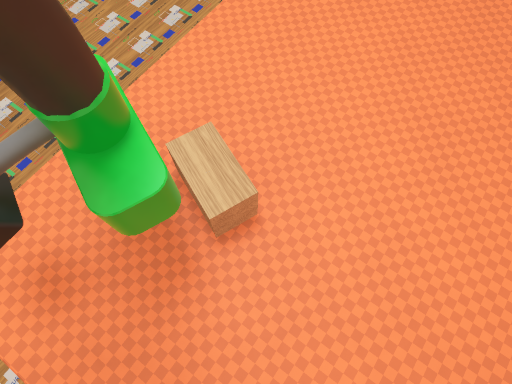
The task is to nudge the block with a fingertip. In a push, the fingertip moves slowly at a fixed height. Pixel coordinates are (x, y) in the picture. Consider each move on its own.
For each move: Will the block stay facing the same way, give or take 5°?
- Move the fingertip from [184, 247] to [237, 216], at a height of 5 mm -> No.
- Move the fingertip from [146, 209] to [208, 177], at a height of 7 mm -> No.
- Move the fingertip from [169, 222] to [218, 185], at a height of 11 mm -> Yes.
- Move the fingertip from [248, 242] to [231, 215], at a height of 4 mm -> Yes.
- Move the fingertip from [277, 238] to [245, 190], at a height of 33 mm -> No.
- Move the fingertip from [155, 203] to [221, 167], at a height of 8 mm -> No.
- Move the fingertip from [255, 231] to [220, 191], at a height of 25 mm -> Yes.
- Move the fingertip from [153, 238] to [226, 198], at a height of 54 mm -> No.
